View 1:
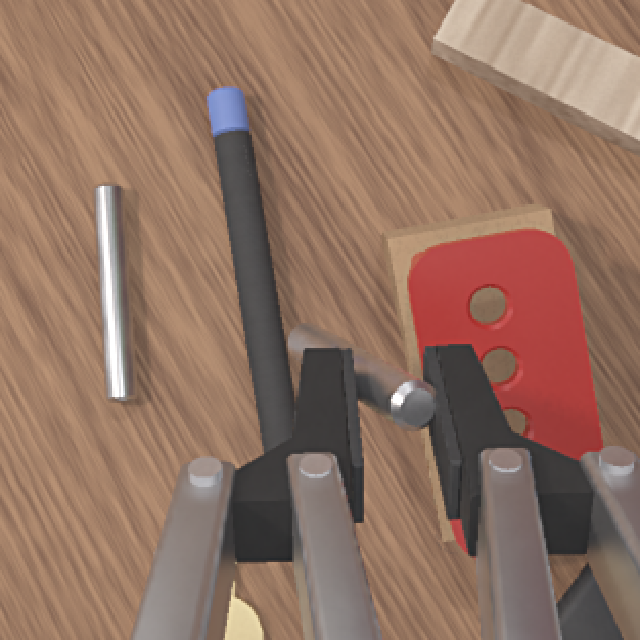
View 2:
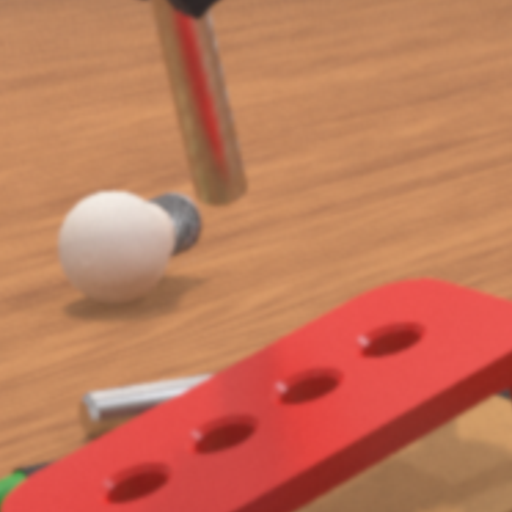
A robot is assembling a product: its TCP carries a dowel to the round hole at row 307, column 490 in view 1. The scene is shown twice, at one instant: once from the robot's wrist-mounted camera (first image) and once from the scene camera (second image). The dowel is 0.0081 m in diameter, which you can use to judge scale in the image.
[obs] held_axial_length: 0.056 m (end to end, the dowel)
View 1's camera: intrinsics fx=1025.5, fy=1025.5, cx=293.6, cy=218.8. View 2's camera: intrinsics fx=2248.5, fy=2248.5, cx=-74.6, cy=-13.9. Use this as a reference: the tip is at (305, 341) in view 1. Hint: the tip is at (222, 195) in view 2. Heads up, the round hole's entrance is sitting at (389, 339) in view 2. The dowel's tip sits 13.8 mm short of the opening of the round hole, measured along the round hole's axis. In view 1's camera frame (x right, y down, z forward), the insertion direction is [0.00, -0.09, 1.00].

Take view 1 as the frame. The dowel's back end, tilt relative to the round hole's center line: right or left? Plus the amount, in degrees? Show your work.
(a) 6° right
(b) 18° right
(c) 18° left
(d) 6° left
Tip at (305, 341)
50 mm back along its center line: (403, 399)
If it were straight, that would be at (307, 408)
The difference has a component of 96.9 px right
At about 6.36 px/mm, that's 96.9 / 6.36 = 15.2 mm
Its back end leans asin(15.2 / 50) = 18° that way, so its tip points left
Answer: b
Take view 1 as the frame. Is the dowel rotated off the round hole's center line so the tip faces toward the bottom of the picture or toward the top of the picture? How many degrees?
down, 1°
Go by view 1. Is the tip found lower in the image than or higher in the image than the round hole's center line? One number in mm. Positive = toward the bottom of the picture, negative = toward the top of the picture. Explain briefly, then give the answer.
Tip at (305, 341), round hole at (490, 307)
Gap along the axis ≈ 13.8 mm
Pushed straight in, it lands at (304, 328)
Its miss has a component of 21.0 px toward the bottom of the picture
Scale that way ≈ 4.53 px/mm
Offset = 21.0 / 4.53 = 4.6 mm
Answer: +4.6
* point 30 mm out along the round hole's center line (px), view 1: (519, 335)
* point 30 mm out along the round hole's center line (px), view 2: (320, 137)
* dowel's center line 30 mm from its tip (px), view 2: (184, 28)
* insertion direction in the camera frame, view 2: [0.34, 0.92, 0.20]
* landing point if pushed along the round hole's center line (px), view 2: (251, 277)
